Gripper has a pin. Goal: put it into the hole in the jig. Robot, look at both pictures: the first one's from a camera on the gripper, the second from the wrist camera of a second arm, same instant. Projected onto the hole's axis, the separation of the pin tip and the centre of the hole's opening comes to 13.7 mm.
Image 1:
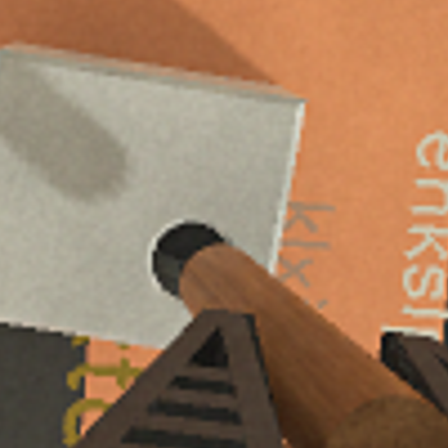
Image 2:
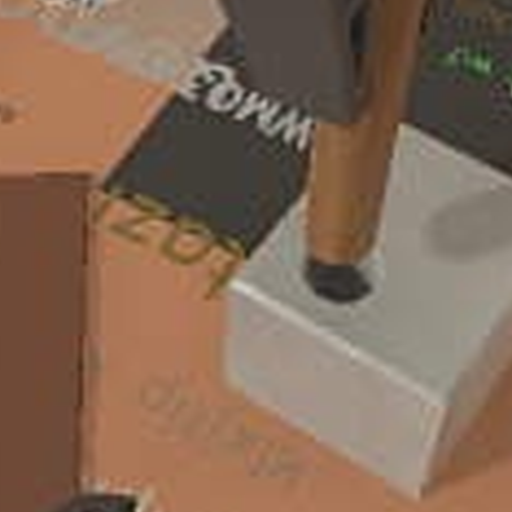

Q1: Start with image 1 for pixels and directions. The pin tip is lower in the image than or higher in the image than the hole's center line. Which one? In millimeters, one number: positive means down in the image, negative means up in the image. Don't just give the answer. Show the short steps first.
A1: Leading end at [220, 284], hole at [192, 262]
Gap along the axis ≈ 13.7 mm
Pushed straight in, it lands at [213, 265]
Its miss has a component of 2.5 px down in the image
Scale that way ≈ 6.54 px/mm
Offset = 2.5 / 6.54 = 0.4 mm
Answer: 0.4

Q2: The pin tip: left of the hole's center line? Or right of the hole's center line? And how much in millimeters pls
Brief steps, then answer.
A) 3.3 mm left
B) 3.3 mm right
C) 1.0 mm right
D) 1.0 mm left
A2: Leading end at [220, 284], hole at [192, 262]
Gap along the axis ≈ 13.7 mm
Pushed straight in, it lands at [213, 265]
Its miss has a component of 21.7 px right
Scale that way ≈ 6.66 px/mm
Offset = 21.7 / 6.66 = 3.3 mm
Answer: B

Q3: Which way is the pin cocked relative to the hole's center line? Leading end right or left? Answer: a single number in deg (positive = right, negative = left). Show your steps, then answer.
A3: Leading end at [220, 284]
50 mm back along its center line: [306, 375]
If it were straight, that would be at [254, 391]
The difference has a component of 52.2 px right
At about 9.92 px/mm, that's 52.2 / 9.92 = 5.3 mm
Its rear end leans asin(5.3 / 50) = 6° that way, so its leading end points left
Answer: -6

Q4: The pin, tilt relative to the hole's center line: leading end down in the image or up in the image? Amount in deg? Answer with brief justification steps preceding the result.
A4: Leading end at [220, 284]
50 mm back along its center line: [306, 375]
If it were straight, that would be at [254, 391]
The difference has a component of 15.2 px up in the image
At about 9.64 px/mm, that's 15.2 / 9.64 = 1.6 mm
Its rear end leans asin(1.6 / 50) = 2° that way, so its leading end points down in the image
Answer: Down, 2°
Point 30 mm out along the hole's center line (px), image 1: [203, 309]
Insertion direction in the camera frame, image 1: [0.03, -0.10, 0.99]
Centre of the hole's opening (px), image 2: [342, 269]
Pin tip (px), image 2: [340, 233]
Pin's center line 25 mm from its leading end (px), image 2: [354, 142]
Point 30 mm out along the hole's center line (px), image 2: [360, 151]
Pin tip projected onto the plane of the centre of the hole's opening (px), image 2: [332, 283]

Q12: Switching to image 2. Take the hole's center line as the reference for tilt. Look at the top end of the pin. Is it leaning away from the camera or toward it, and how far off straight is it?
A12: Toward the camera, 6 degrees

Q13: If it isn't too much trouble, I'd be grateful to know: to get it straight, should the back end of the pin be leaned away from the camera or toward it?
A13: Away
